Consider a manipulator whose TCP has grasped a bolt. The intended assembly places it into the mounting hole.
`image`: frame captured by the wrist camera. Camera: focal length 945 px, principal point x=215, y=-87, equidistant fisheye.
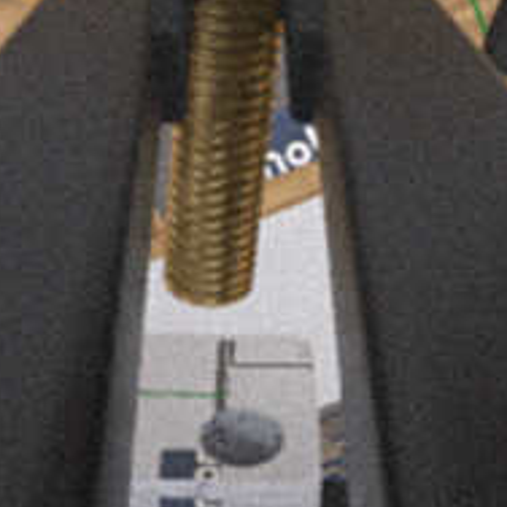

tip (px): x=207, y=282
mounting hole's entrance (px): x=242, y=437
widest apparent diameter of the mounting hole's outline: 86 px
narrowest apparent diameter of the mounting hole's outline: 59 px
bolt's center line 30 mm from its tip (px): x=226, y=74
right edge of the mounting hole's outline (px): x=286, y=436
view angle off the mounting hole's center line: 44°
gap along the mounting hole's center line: 27 mm
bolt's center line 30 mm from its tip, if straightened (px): x=204, y=73
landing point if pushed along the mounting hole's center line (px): x=210, y=424
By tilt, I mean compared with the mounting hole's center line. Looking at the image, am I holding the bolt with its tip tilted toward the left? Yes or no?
Yes
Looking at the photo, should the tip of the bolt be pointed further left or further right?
It should be pointed further right.
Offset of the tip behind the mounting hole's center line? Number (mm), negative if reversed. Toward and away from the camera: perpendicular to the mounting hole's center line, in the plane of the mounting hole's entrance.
3
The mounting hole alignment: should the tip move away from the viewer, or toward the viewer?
toward
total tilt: 5°
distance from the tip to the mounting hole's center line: 5 mm
